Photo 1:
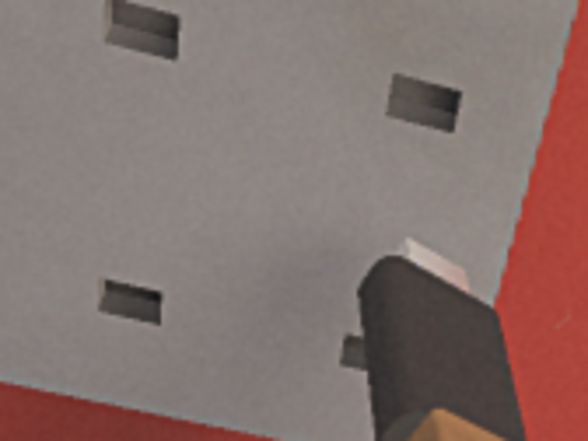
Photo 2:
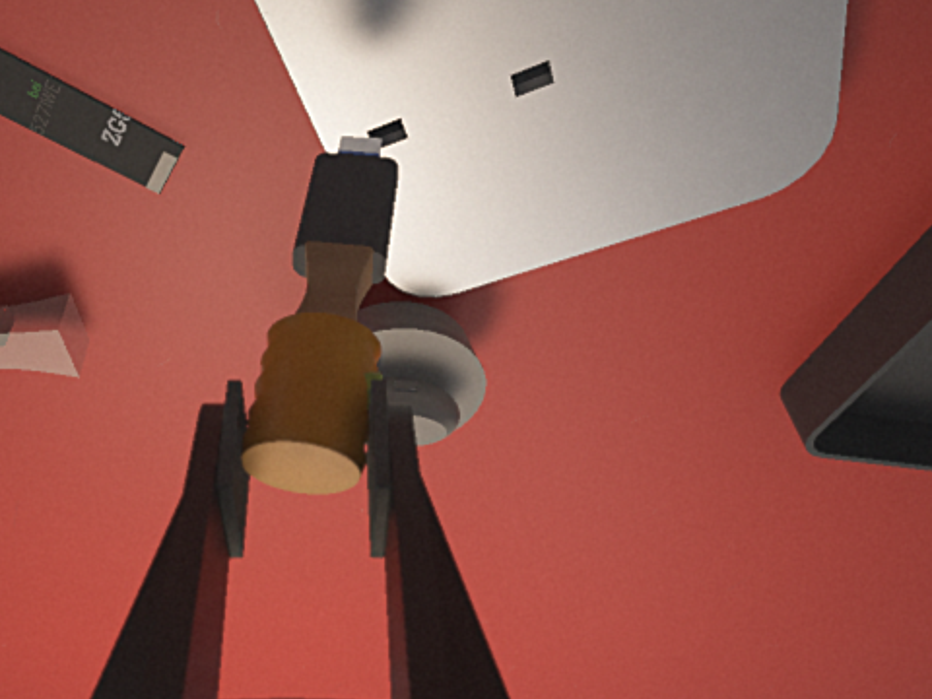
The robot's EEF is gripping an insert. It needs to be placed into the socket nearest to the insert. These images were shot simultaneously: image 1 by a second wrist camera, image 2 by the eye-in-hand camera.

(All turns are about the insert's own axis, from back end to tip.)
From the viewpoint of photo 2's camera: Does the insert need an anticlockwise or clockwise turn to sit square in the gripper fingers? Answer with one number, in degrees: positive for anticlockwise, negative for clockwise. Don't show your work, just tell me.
0
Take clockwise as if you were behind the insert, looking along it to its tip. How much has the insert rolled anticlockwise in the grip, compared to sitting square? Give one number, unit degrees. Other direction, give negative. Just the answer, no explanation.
0
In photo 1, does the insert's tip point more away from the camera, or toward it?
Away
